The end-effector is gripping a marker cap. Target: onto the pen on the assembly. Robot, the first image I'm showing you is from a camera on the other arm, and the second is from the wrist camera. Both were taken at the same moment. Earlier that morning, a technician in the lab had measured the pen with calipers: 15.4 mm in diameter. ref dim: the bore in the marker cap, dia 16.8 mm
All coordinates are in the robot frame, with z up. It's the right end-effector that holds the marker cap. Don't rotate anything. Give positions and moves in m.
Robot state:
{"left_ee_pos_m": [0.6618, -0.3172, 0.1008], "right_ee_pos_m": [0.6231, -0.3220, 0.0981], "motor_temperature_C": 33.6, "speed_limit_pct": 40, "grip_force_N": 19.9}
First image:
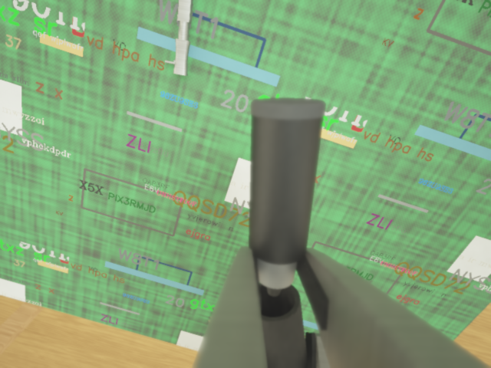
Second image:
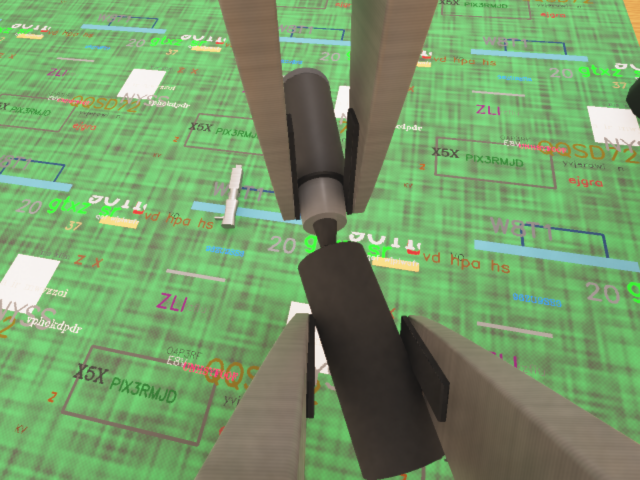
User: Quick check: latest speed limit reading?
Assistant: 40%
